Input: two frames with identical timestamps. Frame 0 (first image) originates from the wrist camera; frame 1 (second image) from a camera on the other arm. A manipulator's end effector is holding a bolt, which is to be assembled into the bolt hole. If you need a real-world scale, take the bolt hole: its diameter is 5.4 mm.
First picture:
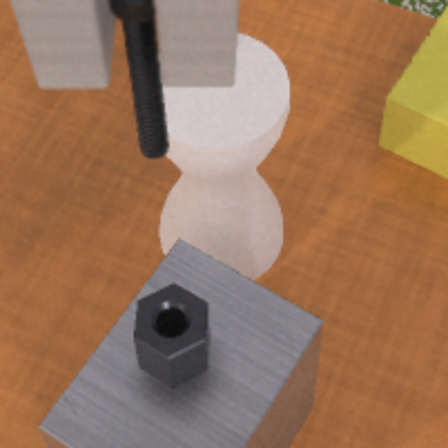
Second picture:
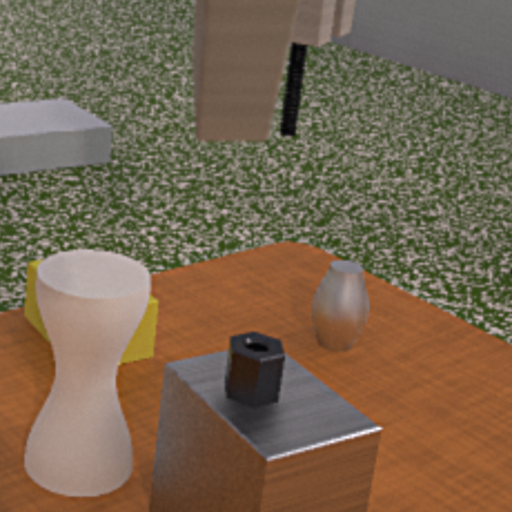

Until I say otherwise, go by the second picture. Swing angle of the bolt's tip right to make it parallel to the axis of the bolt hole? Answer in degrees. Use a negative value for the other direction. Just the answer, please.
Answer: -0.3

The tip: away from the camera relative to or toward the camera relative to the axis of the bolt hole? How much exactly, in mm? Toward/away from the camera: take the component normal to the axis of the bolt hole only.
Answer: 1 mm away
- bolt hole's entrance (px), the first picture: (171, 319)
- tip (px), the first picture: (154, 148)
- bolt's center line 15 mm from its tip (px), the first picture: (146, 79)
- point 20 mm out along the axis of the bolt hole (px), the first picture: (163, 264)
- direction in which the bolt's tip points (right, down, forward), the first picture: [0.00, 0.62, 0.78]
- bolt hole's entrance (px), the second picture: (257, 344)
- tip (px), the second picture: (287, 134)
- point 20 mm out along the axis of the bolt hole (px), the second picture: (267, 268)
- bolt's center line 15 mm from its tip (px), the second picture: (295, 70)
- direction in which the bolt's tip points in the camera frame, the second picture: [-0.08, 0.95, 0.30]
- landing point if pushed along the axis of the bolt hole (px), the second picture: (259, 343)
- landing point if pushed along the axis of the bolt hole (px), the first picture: (176, 319)

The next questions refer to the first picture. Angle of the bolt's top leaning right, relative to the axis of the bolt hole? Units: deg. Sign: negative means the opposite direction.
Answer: 0.0
